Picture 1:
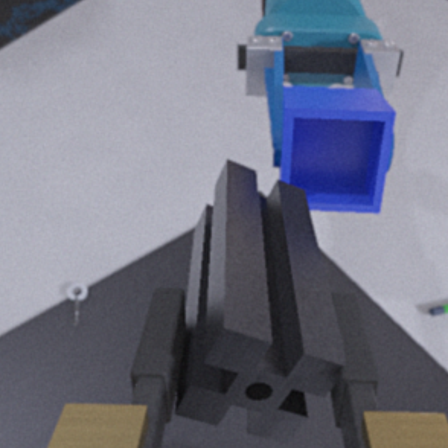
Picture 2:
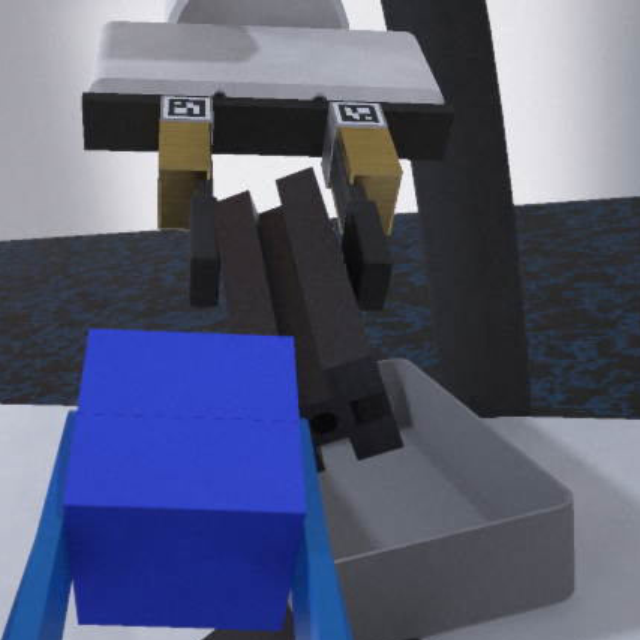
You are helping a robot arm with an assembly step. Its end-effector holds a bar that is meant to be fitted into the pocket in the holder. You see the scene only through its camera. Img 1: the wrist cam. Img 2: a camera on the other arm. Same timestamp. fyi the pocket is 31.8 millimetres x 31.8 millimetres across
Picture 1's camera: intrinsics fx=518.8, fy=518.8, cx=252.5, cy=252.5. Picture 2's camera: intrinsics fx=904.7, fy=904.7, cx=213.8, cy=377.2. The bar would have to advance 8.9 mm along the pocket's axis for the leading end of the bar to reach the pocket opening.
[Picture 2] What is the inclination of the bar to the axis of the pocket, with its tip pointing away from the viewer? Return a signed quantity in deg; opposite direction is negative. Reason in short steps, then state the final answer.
Tip at (324, 423)
50 mm back along its center line: (293, 293)
If it were straight, that would be at (309, 277)
The difference has a component of 14.3 px away from the viewer
At about 2.9 px/mm, that's 14.3 / 2.9 = 4.9 mm
Its rear end leans asin(4.9 / 50) = 6° that way, so its tip points toward the viewer
Answer: -6
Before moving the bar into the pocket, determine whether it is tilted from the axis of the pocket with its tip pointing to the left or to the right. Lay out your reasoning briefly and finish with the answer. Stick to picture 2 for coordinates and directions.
Tip at (324, 423)
50 mm back along its center line: (293, 293)
If it were straight, that would be at (309, 277)
The difference has a component of 16.1 px to the left
At about 3.82 px/mm, that's 16.1 / 3.82 = 4.2 mm
Its rear end leans asin(4.2 / 50) = 5° that way, so its tip points to the right
Answer: Right
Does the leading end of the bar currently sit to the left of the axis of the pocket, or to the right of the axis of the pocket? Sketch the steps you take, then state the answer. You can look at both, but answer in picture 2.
Tip at (324, 423), pocket at (189, 401)
Gap along the axis ≈ 8.9 mm
Pushed straight in, it lands at (327, 454)
Its miss has a component of 136.1 px to the right
Scale that way ≈ 4.79 px/mm
Offset = 136.1 / 4.79 = 28.4 mm
Answer: Right
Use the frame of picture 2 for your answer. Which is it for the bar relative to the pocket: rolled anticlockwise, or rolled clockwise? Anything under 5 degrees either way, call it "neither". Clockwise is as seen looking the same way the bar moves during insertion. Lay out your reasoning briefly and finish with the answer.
Across its tip, its midline runs from (260, 443) to (389, 402)
Matched to the pocket, that would run from (257, 424) to (390, 422)
So it's rolled about 23° clockwise
Answer: Clockwise
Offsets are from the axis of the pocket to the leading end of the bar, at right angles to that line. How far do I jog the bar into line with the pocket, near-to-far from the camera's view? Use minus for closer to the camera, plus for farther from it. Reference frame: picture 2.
-18.5 mm
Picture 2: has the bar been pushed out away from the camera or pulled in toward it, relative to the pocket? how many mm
pushed out away from the camera, 18.5 mm
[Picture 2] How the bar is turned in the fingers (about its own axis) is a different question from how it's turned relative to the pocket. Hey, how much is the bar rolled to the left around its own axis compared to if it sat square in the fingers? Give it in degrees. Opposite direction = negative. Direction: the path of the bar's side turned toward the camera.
+23
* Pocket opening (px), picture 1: (334, 163)
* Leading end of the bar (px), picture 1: (249, 209)
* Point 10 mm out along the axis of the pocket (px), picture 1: (337, 172)
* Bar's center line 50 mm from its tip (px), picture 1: (253, 297)
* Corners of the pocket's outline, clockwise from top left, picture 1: (293, 117), (385, 120), (372, 205), (288, 202)
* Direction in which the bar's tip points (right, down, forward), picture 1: [-0.03, -0.57, 0.82]
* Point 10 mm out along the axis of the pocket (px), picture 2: (190, 365)
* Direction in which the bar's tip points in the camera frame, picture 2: [0.07, 0.65, -0.76]
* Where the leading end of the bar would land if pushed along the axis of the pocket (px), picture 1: (250, 199)
